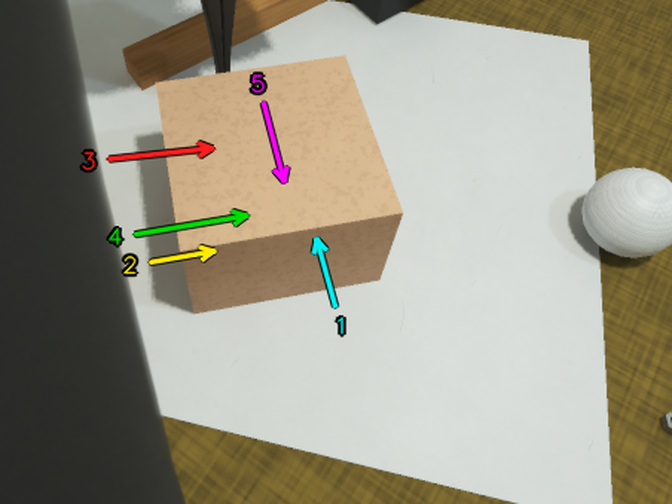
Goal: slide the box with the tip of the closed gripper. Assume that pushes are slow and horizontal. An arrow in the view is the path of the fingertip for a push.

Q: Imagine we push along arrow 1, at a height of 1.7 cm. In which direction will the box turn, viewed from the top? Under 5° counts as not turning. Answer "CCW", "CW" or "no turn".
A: CCW
